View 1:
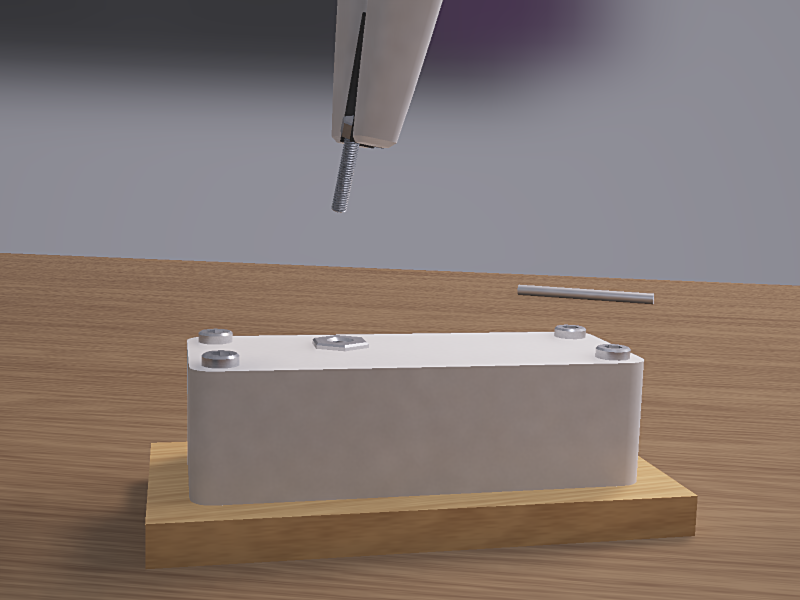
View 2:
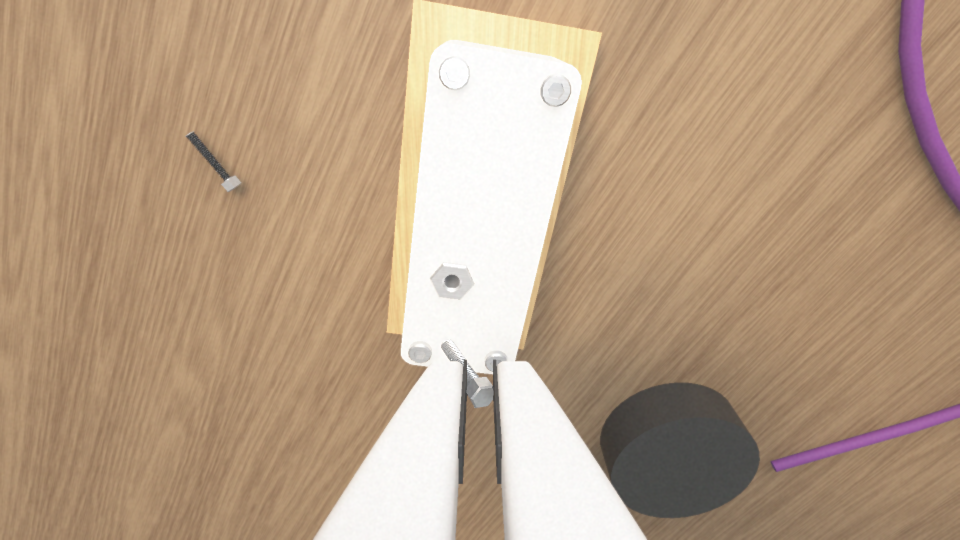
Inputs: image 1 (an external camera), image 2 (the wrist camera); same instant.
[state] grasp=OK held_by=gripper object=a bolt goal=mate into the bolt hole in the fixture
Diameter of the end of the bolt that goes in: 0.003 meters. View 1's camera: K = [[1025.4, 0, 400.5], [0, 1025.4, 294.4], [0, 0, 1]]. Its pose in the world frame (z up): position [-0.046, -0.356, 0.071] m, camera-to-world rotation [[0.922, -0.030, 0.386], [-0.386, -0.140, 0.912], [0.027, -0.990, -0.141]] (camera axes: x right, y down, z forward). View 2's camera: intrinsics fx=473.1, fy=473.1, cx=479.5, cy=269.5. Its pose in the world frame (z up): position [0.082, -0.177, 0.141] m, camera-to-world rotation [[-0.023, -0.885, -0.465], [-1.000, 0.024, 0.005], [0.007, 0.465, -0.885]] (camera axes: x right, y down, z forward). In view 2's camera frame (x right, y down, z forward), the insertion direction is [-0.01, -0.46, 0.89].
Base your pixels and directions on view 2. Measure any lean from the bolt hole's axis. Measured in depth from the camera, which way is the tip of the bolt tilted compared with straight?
Away from the camera
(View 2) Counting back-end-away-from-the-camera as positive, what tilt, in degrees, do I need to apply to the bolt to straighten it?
5 degrees
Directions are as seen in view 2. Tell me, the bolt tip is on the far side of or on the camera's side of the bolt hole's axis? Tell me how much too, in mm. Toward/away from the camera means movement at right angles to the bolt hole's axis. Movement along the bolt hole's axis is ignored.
0.8 mm to the far side
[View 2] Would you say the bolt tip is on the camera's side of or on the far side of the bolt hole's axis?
far side
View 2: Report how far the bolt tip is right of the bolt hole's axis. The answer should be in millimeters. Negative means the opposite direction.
0.2
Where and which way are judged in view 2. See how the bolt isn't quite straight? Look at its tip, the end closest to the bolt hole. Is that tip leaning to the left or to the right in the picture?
Left
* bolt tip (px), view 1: [338, 209]
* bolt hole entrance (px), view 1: [340, 339]
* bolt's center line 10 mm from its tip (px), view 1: [348, 162]
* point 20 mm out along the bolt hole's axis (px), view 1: [342, 238]
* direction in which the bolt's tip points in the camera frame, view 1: [-0.21, 0.84, 0.50]
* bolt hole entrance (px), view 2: [452, 282]
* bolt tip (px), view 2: [447, 344]
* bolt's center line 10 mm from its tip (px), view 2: [465, 371]
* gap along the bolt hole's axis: 25.7 mm
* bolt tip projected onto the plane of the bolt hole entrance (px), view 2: [452, 285]
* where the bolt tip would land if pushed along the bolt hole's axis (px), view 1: [336, 340]
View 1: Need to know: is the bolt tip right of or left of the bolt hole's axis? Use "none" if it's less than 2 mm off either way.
none
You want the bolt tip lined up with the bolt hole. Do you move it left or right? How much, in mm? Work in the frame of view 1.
0.8 mm right
